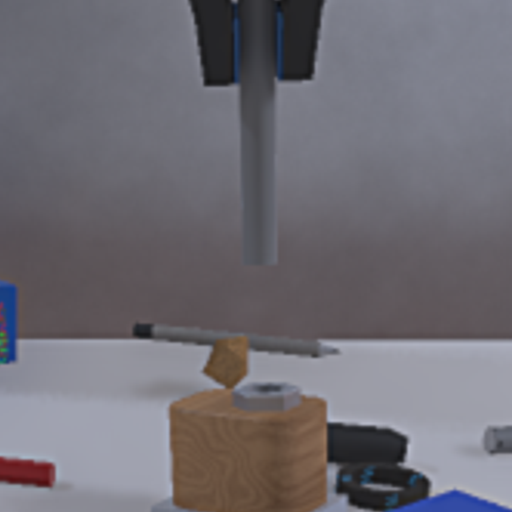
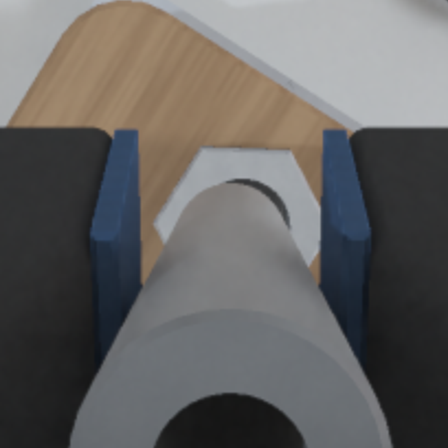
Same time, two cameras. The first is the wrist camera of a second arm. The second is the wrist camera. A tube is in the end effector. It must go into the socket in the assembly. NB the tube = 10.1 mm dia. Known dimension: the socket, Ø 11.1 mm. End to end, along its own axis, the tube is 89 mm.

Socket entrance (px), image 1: [266, 388]
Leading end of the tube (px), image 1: [260, 263]
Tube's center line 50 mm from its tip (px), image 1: [257, 70]
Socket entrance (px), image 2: [242, 227]
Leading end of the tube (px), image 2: [230, 239]
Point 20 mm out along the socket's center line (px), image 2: [243, 241]
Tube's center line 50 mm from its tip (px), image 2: [230, 310]
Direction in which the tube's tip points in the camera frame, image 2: [0.00, -0.10, 1.00]
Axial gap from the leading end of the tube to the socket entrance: 36 mm
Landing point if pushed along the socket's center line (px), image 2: [230, 213]
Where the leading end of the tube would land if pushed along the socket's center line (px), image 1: [261, 387]
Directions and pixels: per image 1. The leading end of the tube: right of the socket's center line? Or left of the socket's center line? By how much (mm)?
Left, 1 mm
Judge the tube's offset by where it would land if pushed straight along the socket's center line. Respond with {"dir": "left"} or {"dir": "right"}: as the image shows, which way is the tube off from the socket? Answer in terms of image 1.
{"dir": "left"}
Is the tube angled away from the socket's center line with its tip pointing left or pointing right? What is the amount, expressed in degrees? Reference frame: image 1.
0°
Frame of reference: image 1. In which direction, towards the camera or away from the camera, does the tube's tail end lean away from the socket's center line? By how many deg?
0°
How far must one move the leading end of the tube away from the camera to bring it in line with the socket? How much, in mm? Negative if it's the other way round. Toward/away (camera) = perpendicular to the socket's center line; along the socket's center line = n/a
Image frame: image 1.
-1
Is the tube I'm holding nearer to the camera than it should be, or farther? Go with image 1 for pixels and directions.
It's farther than it should be.
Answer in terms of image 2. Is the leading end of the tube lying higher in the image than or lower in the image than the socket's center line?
Higher
